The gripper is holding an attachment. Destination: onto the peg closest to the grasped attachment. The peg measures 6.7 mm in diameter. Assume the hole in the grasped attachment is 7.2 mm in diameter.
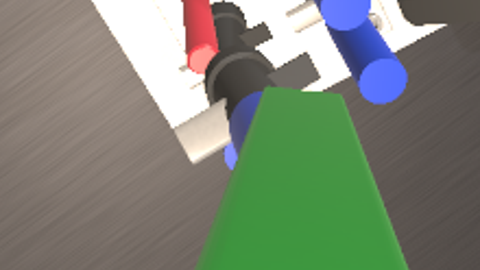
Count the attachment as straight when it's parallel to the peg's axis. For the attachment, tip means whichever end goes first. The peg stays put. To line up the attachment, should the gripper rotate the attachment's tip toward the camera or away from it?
Rotate the tip 15.7° toward the camera.

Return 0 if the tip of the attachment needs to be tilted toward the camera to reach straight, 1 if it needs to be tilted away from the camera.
0

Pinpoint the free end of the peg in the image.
(203, 61)

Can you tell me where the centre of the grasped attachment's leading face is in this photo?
(238, 79)

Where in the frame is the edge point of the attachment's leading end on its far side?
(245, 113)

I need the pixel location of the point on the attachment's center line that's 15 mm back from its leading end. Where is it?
(247, 95)

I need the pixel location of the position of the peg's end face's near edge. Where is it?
(201, 48)

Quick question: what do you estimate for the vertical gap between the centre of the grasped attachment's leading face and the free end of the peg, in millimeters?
10

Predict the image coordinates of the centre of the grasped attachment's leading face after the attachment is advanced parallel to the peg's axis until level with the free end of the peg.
(233, 56)
